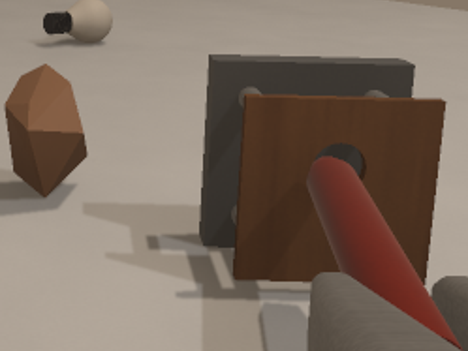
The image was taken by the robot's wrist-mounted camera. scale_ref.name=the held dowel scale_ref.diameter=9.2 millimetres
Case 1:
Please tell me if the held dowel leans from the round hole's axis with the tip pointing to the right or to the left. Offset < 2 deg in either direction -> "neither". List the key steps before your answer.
Tip at (327, 172)
30 mm back along its center line: (359, 237)
If it were straight, that would be at (389, 240)
The difference has a component of 29.4 px to the left
At about 6.53 px/mm, that's 29.4 / 6.53 = 4.5 mm
Its back end leans asin(4.5 / 30) = 9° that way, so its tip points to the right
Final answer: Right

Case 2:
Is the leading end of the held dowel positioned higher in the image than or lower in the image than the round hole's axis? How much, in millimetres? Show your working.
Tip at (327, 172), round hole at (339, 168)
Gap along the axis ≈ 2.2 mm
Pushed straight in, it lands at (323, 168)
Its miss has a component of 0.2 px toward the top of the picture
Scale that way ≈ 4.87 px/mm
Offset = 0.2 / 4.87 = 0.0 mm
Final answer: 0.0 mm

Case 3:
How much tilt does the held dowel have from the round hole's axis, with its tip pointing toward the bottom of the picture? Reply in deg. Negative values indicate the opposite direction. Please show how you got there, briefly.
Tip at (327, 172)
30 mm back along its center line: (359, 237)
If it were straight, that would be at (389, 240)
The difference has a component of 1.5 px toward the top of the picture
At about 6.08 px/mm, that's 1.5 / 6.08 = 0.2 mm
Its back end leans asin(0.2 / 30) = 0° that way
Final answer: 0

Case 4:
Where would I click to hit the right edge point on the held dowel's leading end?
(344, 173)

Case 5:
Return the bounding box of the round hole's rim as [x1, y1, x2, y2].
[312, 143, 366, 193]

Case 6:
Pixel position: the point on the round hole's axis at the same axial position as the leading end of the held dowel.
(343, 172)

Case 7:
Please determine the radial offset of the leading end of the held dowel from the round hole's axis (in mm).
3.0 mm
